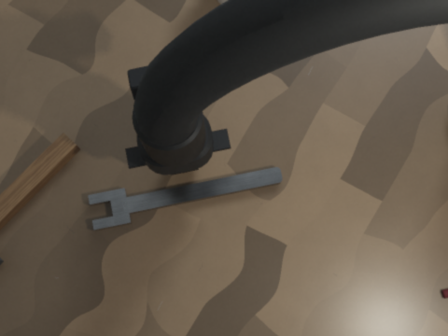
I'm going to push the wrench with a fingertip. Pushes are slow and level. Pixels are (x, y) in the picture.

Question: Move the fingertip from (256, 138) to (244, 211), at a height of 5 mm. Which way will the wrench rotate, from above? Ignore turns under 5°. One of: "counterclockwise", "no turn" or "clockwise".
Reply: clockwise

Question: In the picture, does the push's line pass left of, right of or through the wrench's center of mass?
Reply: Right of it

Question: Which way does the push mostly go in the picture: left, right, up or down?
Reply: down
